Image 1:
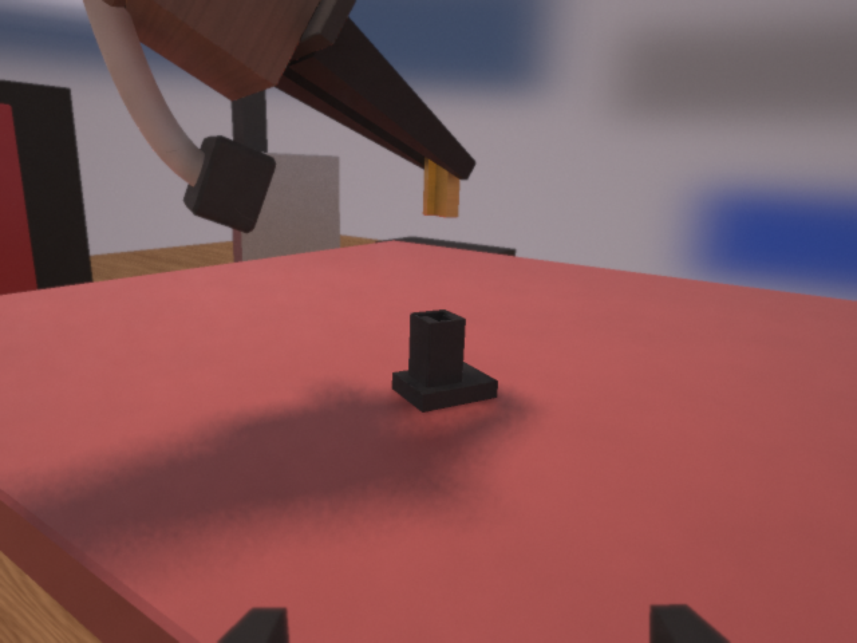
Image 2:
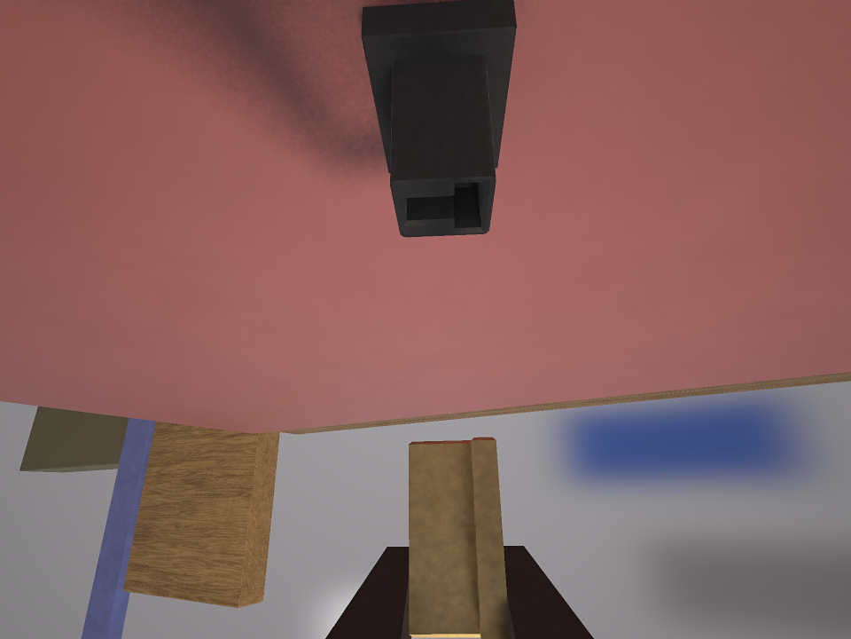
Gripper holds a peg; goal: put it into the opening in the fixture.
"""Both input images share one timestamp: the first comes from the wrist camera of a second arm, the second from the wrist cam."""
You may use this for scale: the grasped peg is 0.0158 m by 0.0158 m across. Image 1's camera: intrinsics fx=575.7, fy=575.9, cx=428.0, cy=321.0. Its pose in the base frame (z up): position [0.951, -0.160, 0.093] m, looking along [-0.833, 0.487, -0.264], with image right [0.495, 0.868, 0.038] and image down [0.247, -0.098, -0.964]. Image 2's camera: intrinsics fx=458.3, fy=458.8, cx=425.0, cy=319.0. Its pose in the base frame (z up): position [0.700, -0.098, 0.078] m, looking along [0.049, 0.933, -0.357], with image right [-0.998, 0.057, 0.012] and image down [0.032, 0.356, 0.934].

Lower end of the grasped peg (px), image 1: (443, 216)
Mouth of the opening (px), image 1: (437, 315)
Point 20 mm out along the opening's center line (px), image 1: (439, 278)
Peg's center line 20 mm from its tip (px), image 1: (445, 175)
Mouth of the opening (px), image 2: (443, 211)
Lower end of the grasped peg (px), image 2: (451, 442)
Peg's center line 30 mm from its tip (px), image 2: (457, 625)
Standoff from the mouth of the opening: 52 mm
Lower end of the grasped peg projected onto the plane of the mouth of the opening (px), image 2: (444, 213)
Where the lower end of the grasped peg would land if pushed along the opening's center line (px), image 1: (439, 315)

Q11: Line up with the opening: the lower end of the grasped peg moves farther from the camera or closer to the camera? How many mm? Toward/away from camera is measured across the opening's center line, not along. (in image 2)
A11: Closer, 1 mm

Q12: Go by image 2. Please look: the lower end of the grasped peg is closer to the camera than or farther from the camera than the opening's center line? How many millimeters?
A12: Farther, 1 mm

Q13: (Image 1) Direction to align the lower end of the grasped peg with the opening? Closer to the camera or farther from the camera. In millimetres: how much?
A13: Closer, 1 mm
